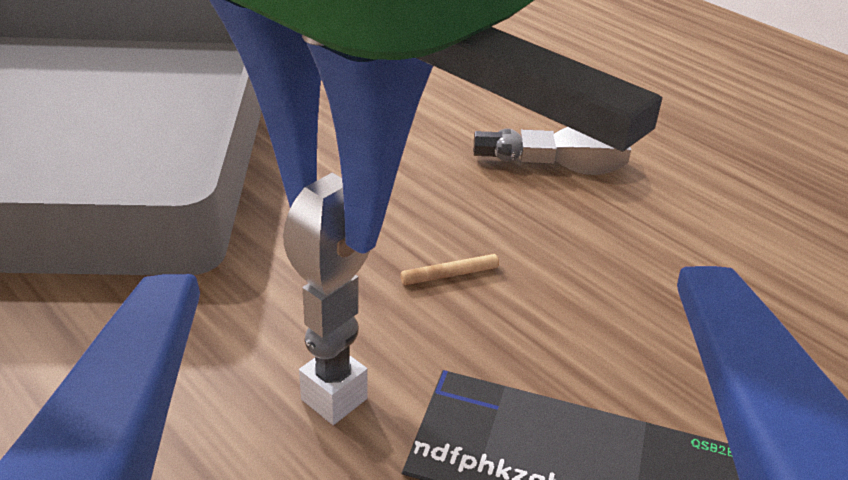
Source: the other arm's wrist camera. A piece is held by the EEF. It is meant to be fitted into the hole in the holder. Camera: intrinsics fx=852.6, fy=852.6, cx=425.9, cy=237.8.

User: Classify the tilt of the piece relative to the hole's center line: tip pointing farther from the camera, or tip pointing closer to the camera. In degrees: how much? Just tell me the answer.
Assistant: 0 degrees

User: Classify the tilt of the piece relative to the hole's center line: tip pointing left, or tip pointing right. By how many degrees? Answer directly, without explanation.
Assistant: 0 degrees

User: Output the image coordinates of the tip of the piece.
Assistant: x=333, y=368

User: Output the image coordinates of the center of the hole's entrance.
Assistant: x=333, y=368

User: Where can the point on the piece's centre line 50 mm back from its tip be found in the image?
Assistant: x=328, y=202

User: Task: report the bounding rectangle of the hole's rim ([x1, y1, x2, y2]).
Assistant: [315, 355, 350, 382]

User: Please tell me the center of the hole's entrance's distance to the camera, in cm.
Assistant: 21.2 cm

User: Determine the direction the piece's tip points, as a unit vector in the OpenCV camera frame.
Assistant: [-0.05, 0.78, 0.62]

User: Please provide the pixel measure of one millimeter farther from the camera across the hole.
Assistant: 3.0

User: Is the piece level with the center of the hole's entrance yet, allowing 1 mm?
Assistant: yes

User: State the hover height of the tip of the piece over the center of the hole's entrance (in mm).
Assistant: 0 mm

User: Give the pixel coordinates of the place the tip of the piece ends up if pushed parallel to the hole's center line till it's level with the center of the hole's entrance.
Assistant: x=333, y=368

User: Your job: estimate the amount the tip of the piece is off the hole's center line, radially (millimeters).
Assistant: 0 mm

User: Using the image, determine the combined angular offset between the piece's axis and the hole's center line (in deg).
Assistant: 1 degree
